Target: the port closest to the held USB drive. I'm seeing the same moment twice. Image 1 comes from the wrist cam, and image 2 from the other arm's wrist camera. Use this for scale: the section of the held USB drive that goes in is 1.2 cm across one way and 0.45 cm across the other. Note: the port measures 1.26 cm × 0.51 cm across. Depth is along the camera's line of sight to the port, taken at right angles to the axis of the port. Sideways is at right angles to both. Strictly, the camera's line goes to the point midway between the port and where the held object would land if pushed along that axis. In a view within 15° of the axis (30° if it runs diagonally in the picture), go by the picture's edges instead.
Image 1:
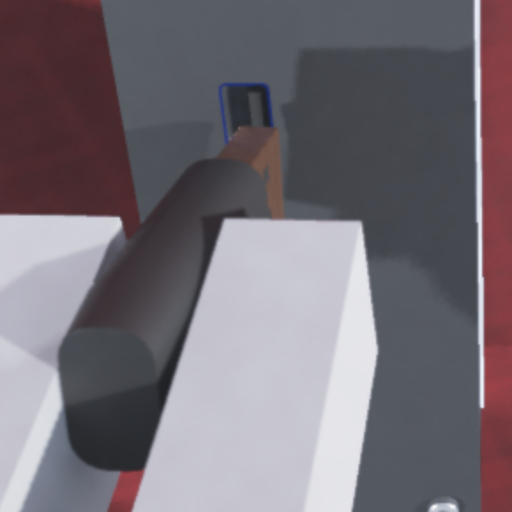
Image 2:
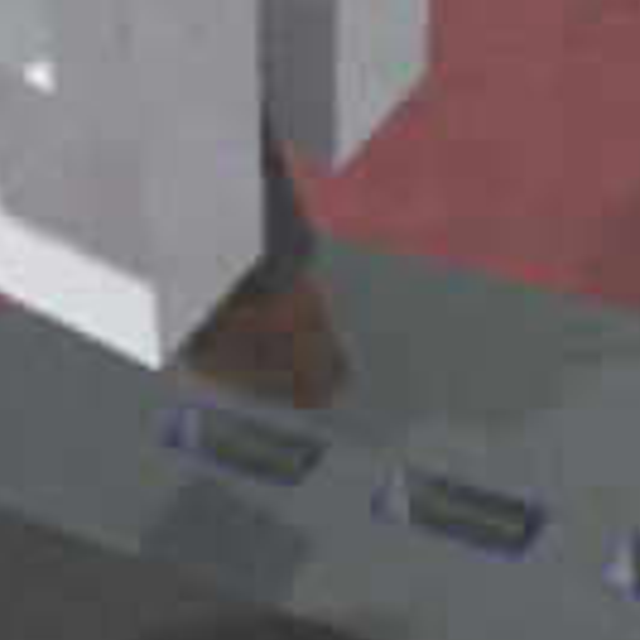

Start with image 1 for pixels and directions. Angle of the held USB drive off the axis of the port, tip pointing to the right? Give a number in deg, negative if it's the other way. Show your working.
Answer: Tip at (262, 173)
30 mm back along its center line: (162, 323)
If it were straight, that would be at (208, 363)
The difference has a component of 55.1 px to the left
At about 11.4 px/mm, that's 55.1 / 11.4 = 4.8 mm
Its rear end leans asin(4.8 / 30) = 9° that way, so its tip points to the right
=> 9

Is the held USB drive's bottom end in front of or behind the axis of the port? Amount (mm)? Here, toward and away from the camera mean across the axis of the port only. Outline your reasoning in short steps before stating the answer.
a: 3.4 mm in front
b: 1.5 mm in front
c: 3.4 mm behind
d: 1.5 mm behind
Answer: Image 1: tip at (262, 173), port at (249, 130)
Image 2: tip at (275, 382), port at (244, 444)
Let g be the gap along the axis, d the offset away from image 1's camera, and s the offset to the right in image 1
s ≈ 2.9 mm
In image 1 it looks 4.3 mm out along the axis: 0.57 g + 0.82 d - 0.01 s = 4.3
In image 2 it looks 4.2 mm out along the axis: 0.77 g - 0.55 d + 0.31 s = 4.2
Solving: g = 5.4 mm, d = 1.5 mm
=> d
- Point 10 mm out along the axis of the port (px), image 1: (232, 180)
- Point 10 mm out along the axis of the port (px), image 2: (223, 343)
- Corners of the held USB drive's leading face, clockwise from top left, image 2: (229, 353), (353, 372), (323, 413), (199, 391)
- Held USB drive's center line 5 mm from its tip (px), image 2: (252, 334)
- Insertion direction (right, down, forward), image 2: [0.11, 0.86, 0.49]
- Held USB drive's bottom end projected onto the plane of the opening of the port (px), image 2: (285, 435)
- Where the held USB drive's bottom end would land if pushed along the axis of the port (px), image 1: (270, 147)

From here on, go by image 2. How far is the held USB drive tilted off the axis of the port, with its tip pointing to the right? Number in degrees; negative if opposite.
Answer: 11

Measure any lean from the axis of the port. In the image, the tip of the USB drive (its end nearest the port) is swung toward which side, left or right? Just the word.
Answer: right
